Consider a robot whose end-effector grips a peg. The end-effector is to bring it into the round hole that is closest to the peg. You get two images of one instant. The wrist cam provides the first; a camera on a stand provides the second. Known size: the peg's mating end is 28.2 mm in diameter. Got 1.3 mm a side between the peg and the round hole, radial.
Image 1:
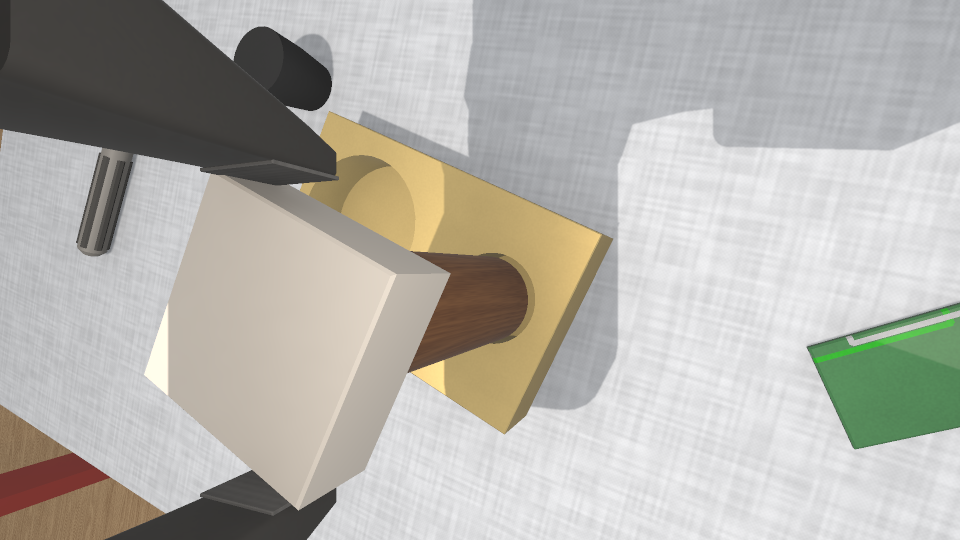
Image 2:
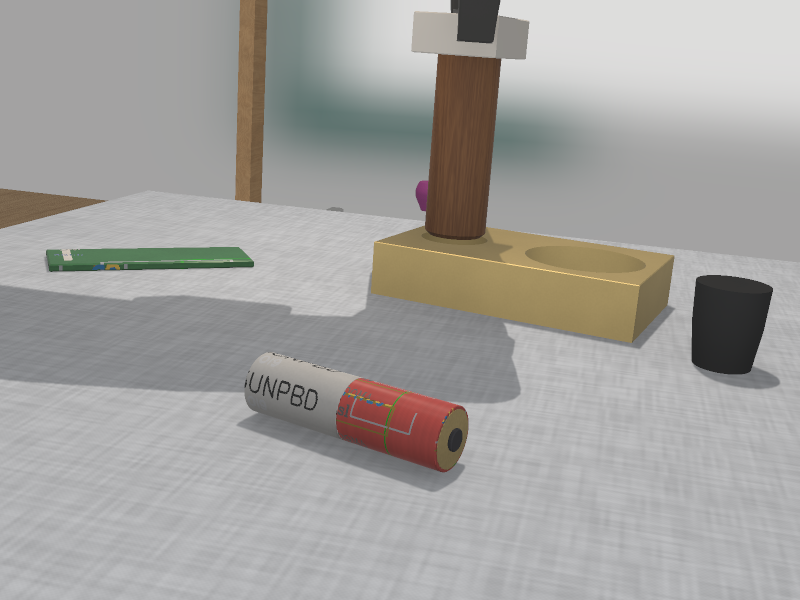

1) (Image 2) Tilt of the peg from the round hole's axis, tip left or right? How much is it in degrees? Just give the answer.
0°
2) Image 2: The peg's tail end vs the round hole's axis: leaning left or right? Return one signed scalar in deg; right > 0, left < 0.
0
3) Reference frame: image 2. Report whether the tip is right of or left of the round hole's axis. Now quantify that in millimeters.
0.0 mm
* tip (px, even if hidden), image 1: [489, 298]
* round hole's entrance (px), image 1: [491, 298]
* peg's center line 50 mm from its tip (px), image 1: [412, 309]
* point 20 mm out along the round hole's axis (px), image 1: [466, 301]
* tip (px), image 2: [454, 234]
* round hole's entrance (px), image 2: [454, 237]
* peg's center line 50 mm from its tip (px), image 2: [463, 126]
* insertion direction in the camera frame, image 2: [-0.07, 0.96, 0.26]
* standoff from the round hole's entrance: 1.6 mm
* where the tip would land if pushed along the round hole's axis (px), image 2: [454, 237]
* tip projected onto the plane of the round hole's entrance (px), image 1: [491, 298]
